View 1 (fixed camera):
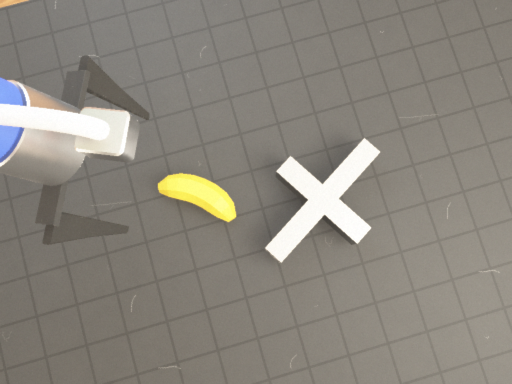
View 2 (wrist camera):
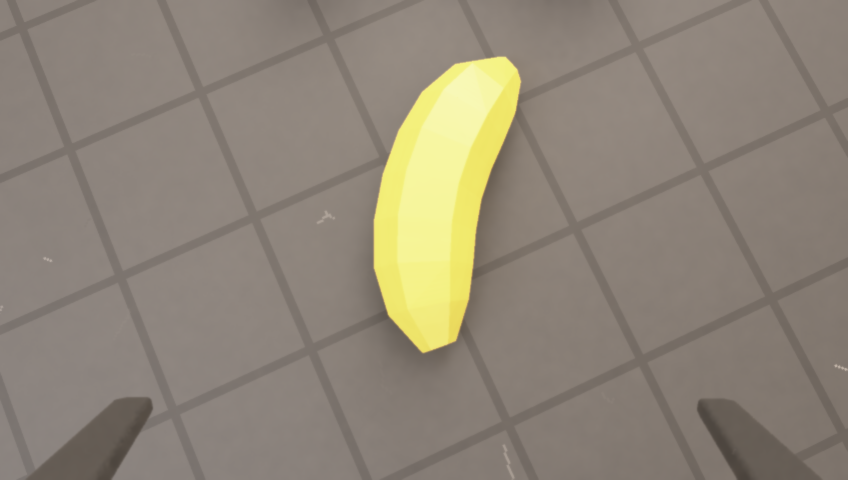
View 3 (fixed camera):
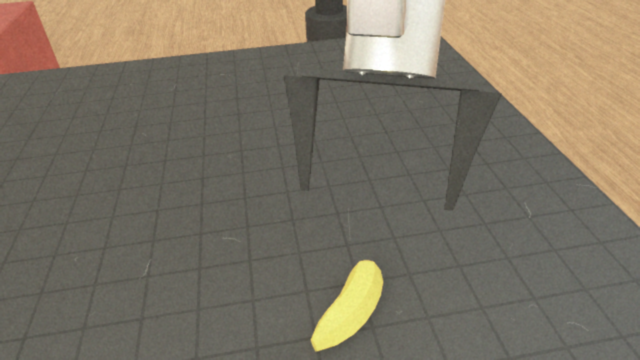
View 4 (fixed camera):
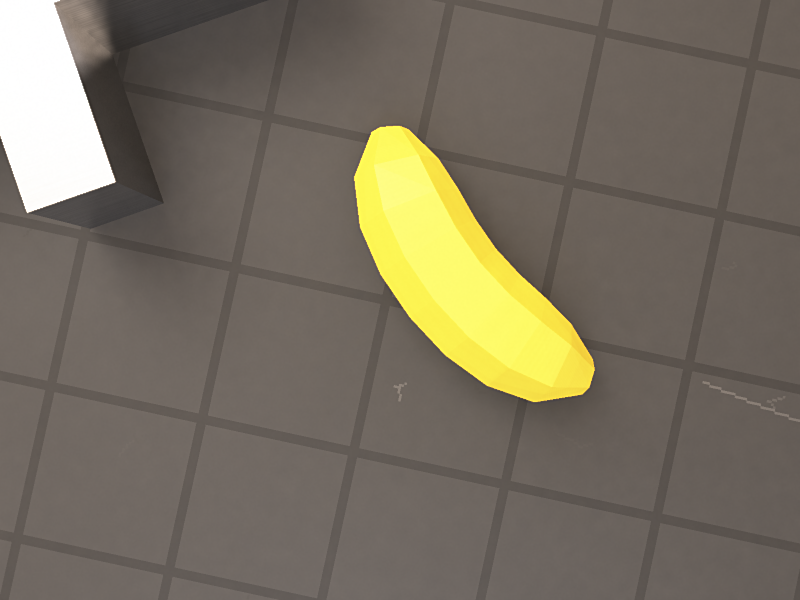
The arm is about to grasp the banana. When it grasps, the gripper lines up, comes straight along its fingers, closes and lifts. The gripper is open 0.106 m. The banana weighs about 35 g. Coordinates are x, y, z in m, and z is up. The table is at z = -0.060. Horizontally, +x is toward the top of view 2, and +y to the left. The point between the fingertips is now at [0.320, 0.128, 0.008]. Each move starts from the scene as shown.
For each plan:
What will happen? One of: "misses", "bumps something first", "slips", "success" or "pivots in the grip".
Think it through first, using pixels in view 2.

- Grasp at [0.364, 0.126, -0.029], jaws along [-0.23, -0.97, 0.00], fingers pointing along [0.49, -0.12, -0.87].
Open fingertips: [233, 168] and [634, 262]
Their height above the table: 0.031 m
Way in: clear.
Between the pads: nothing. They close 0.006 m short of it.
Answer: misses

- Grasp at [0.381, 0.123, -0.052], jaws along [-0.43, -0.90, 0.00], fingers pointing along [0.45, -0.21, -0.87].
Open fingertips: [279, 98] and [606, 248]
Their height above the table: 0.008 m
Way in: clear.
The fingers overlap it by 0.021 m from their tips.
Width at the pads: 0.028 m
Once gripped, the pads press on it head-on.
Weight: about 35 g
Center of mass: [441, 189]
The pads can hold that.
Answer: success

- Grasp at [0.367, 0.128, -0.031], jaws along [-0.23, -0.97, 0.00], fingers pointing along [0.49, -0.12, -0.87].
Open fingertips: [227, 160] and [622, 253]
Their height above the table: 0.029 m
Way in: clear.
Between the pads: nothing. They close 0.003 m short of it.
Answer: misses

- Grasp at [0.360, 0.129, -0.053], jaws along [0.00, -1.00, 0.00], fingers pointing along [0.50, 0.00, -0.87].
Open fingertips: [237, 244] and [602, 245]
Their height above the table: 0.007 m
Way in: clear.
The fingers overlap it by 0.019 m from their tips.
Width at the pads: 0.027 m
Once gripped, the pads press on it head-on.
Weight: about 35 g
Center of mass: [441, 189]
The pads can hold that.
Answer: success

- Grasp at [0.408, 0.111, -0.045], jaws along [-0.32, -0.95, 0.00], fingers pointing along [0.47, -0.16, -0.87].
Open fingertips: [310, 20] and [659, 130]
Their height above the table: 0.015 m
Way in: clear.
The fingers overlap it by 0.009 m from their tips.
They meet a corner or a slope.
That's too steep for friction to hold.
Answer: slips
